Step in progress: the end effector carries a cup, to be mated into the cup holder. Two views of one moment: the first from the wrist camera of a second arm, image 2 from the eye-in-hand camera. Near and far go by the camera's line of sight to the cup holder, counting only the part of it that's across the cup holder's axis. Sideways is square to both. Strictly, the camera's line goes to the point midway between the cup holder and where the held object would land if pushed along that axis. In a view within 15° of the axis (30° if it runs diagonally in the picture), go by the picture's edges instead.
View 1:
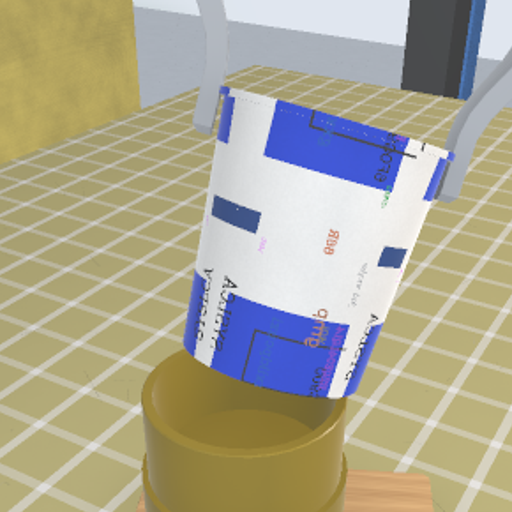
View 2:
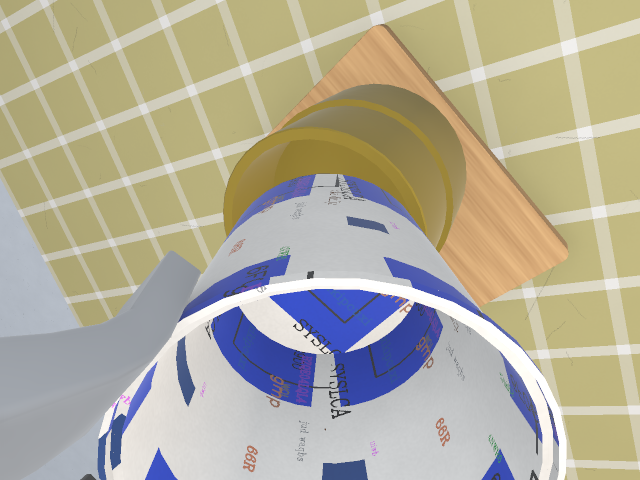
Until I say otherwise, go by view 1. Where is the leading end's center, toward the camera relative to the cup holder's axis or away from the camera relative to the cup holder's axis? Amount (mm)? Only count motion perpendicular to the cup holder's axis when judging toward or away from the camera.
0 mm
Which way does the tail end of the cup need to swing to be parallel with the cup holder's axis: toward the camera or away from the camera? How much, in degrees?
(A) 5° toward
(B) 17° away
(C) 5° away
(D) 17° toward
D
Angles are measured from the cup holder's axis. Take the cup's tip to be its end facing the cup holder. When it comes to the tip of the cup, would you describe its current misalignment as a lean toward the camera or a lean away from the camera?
Toward
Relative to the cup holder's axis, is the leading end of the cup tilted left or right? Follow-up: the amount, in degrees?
Left, 14°
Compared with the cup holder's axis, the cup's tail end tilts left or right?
Right
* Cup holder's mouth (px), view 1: (245, 390)
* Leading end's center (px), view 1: (271, 361)
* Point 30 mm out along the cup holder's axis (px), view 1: (244, 303)
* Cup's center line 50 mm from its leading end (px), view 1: (317, 195)
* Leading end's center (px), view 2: (325, 270)
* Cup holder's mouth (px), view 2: (318, 236)
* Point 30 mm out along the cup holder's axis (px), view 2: (270, 287)
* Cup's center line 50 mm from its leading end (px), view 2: (329, 392)
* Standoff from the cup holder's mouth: 10 mm
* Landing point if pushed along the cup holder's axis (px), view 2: (338, 254)
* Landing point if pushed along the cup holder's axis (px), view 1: (270, 389)
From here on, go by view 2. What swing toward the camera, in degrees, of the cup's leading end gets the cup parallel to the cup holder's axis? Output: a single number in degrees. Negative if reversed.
16
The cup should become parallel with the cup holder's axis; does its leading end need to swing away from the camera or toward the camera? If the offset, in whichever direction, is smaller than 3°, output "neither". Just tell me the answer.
Toward
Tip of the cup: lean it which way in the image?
Right
